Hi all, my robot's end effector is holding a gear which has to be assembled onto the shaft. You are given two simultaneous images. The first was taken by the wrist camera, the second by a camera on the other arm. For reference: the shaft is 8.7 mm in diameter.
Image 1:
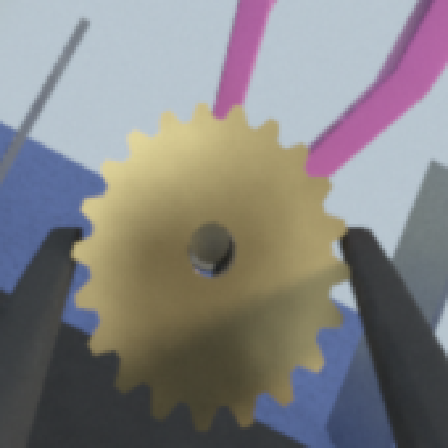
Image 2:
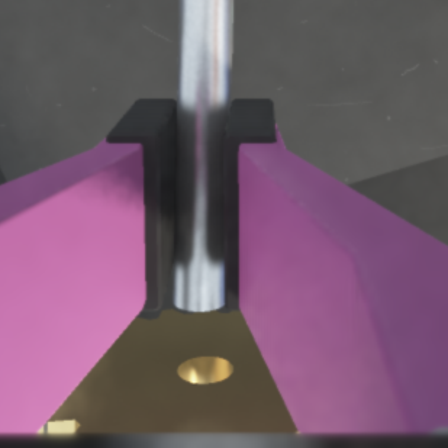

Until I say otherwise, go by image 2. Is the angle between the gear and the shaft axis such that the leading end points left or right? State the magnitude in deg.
Left, 1 degree

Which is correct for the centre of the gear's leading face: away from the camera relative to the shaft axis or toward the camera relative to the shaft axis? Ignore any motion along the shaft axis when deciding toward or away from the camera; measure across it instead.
Away

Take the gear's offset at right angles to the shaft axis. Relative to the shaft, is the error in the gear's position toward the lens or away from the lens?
Away from the lens

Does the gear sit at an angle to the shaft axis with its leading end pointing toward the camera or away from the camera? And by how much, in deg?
Away, 1 degree
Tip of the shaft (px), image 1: [209, 239]
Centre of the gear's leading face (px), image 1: [210, 249]
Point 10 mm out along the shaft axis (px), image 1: [209, 240]
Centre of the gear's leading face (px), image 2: [205, 369]
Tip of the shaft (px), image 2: [199, 300]
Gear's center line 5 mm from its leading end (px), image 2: [205, 399]
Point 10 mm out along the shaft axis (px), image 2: [198, 361]
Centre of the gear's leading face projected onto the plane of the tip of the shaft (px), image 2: [207, 297]
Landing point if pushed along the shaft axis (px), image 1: [210, 248]

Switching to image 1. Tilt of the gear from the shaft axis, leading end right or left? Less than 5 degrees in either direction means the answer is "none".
none

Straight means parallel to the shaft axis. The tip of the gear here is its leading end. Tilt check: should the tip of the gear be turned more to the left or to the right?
right
